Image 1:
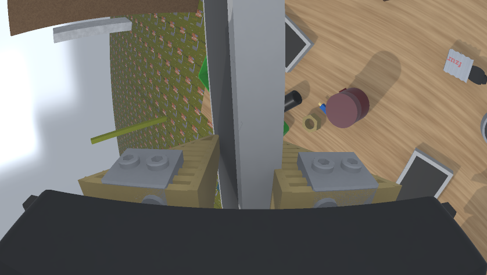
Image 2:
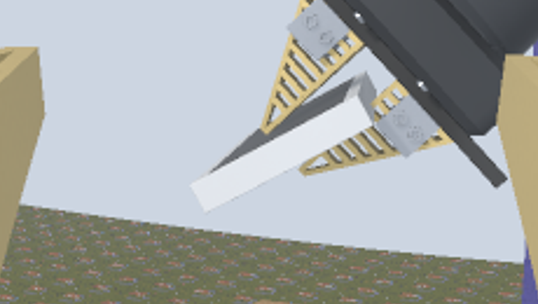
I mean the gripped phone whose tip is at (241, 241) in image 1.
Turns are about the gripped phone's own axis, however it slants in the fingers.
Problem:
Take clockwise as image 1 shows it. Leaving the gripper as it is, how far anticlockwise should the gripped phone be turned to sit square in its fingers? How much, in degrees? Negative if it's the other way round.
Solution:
-14
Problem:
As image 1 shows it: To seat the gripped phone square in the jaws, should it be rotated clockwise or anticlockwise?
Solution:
clockwise
